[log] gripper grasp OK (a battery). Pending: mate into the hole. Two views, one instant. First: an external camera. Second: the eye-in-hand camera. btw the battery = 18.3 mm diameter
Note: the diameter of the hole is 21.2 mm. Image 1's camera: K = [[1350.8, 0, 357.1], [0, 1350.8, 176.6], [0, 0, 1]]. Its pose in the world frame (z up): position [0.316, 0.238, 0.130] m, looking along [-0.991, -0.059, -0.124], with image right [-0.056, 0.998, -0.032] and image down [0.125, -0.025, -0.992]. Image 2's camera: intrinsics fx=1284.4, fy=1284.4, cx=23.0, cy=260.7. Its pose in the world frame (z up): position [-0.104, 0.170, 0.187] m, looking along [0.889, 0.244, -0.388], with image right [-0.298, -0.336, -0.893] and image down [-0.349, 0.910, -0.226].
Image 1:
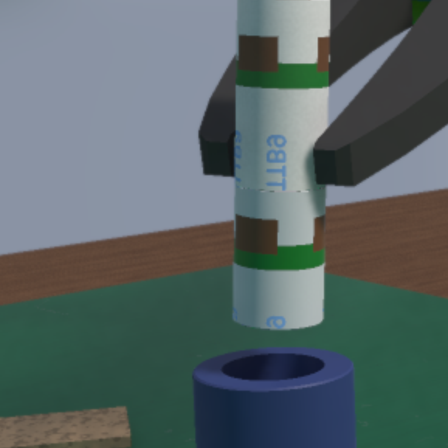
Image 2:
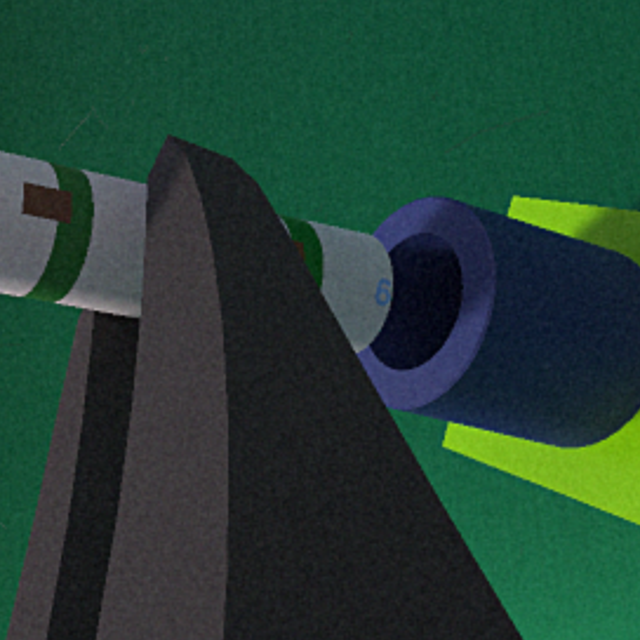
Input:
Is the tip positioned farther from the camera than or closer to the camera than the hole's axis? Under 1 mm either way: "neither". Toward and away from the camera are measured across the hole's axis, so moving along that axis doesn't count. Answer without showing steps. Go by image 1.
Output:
neither

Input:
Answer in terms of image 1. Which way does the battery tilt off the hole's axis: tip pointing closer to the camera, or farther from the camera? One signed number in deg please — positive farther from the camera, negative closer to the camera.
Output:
+1
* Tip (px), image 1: [277, 319]
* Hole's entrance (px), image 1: [273, 366]
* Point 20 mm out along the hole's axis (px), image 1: [269, 270]
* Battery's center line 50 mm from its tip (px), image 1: [282, 73]
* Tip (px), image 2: [354, 294]
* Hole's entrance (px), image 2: [411, 301]
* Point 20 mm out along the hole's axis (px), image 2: [303, 271]
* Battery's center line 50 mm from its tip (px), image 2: [47, 232]
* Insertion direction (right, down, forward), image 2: [0.89, 0.23, 0.39]
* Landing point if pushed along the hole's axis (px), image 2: [406, 308]
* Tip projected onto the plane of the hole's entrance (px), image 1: [279, 366]
